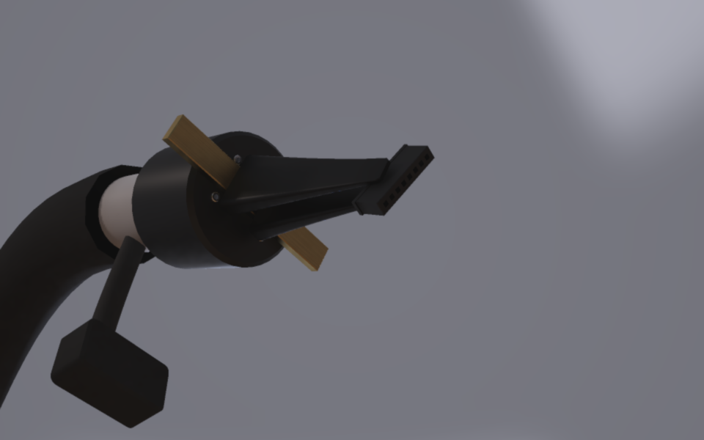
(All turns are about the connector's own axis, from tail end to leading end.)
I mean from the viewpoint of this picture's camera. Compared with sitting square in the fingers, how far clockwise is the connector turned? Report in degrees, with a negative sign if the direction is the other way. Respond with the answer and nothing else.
11.0
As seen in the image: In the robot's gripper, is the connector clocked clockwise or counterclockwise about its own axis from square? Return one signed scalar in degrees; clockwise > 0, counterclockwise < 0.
11.0
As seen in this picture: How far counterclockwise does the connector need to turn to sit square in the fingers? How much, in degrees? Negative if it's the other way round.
11.0
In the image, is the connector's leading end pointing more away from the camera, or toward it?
Toward
